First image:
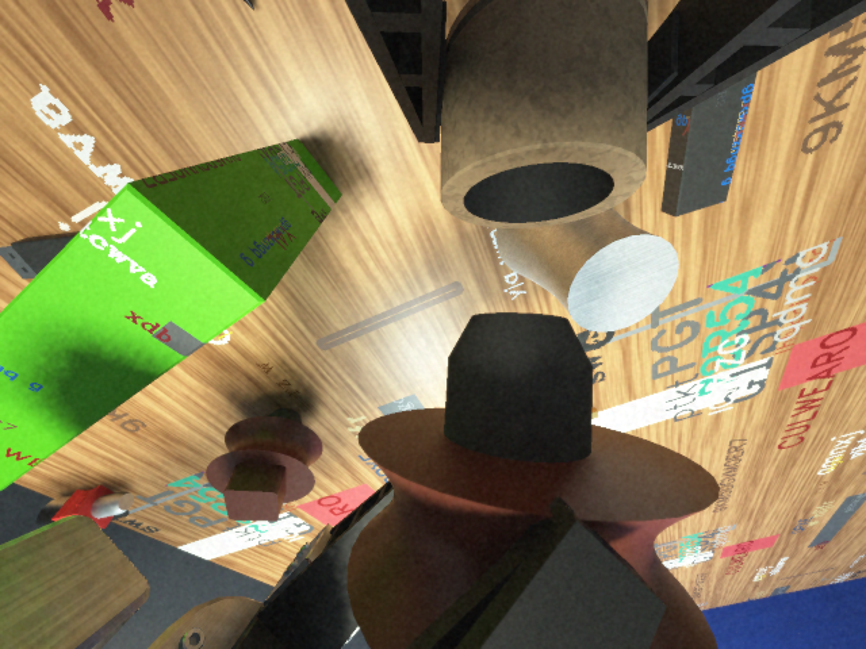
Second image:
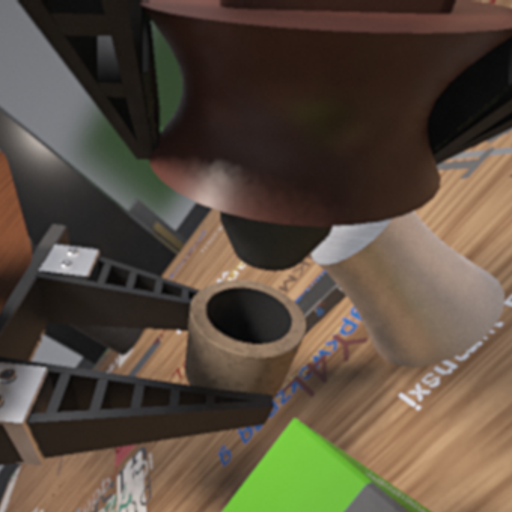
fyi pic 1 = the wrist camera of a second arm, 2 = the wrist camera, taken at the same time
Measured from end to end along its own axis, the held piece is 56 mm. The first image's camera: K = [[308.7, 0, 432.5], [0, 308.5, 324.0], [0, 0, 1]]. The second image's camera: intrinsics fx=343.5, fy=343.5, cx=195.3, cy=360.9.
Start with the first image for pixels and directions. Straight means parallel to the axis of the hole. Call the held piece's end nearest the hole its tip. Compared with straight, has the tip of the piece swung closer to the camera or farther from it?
farther

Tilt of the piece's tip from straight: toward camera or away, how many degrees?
Away, 5°

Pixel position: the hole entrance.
(533, 199)

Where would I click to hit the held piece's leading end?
(517, 318)

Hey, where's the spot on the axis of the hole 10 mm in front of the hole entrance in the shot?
(532, 253)

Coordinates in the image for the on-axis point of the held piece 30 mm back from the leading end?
(511, 486)

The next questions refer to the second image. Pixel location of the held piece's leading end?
(268, 250)

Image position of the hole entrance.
(248, 313)

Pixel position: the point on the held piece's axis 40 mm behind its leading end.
(316, 19)

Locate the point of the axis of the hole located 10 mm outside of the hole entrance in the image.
(256, 285)

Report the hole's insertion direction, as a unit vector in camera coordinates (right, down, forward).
[-0.09, 0.67, 0.74]

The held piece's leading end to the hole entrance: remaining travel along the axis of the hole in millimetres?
22.3 mm

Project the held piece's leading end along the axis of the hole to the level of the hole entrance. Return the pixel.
(249, 319)

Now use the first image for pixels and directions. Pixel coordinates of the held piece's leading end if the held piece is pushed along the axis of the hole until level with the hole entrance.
(519, 199)

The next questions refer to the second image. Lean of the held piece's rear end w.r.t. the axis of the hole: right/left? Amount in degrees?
left, 3°

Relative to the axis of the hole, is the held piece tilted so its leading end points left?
no

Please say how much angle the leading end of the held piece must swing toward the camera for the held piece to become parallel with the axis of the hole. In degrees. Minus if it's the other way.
4

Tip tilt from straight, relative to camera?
4° away from the camera.
